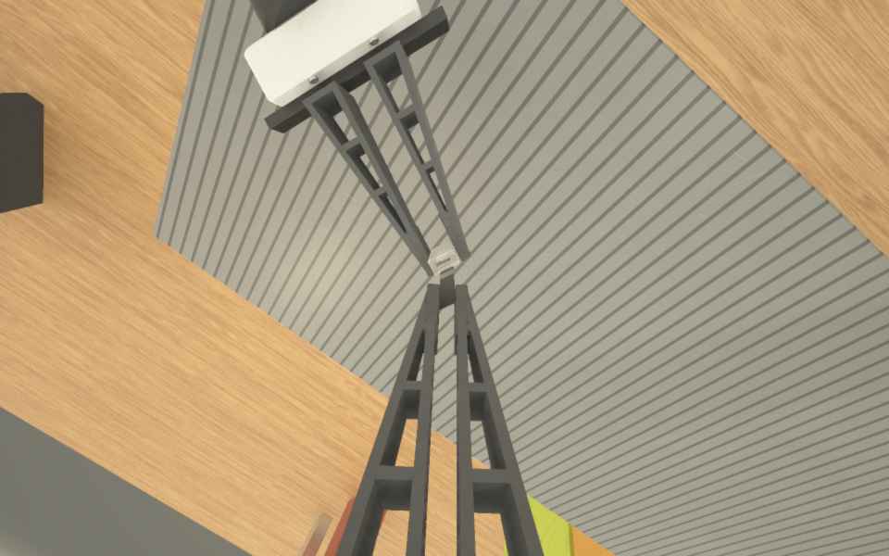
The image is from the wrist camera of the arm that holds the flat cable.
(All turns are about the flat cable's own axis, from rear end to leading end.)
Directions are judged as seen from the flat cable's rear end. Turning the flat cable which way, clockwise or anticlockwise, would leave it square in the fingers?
clockwise
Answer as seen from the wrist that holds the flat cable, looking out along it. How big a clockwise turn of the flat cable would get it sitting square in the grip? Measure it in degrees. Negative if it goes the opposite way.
28
